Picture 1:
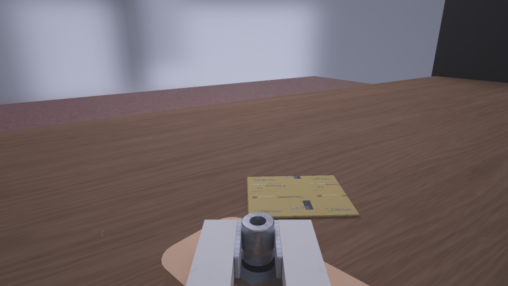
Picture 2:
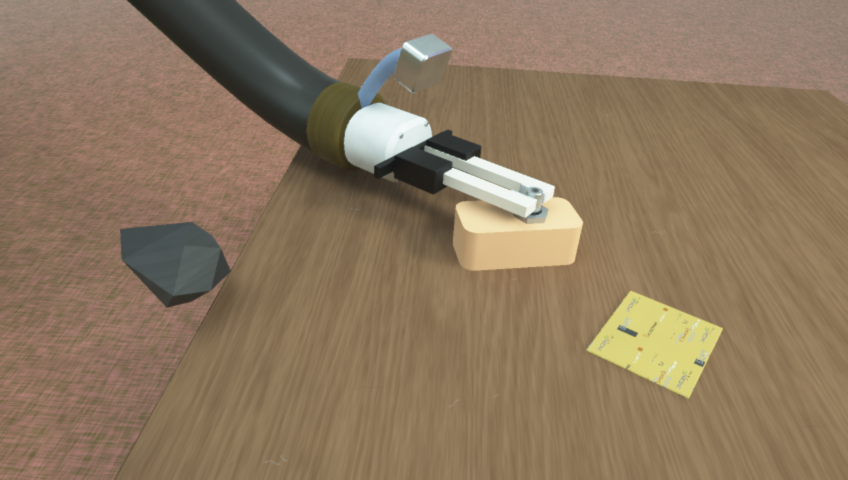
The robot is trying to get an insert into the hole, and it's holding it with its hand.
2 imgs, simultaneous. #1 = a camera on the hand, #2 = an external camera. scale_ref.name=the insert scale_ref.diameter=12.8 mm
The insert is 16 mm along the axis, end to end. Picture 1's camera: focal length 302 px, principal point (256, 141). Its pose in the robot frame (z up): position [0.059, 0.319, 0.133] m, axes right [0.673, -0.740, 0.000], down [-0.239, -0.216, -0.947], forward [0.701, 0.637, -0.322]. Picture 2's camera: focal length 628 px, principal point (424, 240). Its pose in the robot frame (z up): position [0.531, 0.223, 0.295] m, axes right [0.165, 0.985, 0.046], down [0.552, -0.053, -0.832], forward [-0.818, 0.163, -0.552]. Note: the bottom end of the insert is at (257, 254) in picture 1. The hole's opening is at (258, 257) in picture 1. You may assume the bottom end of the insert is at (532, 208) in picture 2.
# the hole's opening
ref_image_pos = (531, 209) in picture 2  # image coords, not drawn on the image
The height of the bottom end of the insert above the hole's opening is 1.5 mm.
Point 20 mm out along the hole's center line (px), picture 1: (258, 214)
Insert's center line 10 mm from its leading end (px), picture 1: (257, 233)
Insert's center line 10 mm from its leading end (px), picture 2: (533, 196)
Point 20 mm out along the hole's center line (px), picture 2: (535, 187)
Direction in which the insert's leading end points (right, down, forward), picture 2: [-0.04, 0.83, 0.55]
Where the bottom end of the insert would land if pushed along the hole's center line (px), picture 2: (531, 209)
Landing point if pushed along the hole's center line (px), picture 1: (257, 257)
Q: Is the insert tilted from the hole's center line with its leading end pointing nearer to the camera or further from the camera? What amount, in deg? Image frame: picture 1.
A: 0 degrees
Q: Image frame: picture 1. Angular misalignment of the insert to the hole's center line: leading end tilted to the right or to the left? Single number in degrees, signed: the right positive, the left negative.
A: 0
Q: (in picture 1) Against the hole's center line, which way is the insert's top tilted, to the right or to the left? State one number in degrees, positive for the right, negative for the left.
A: 0
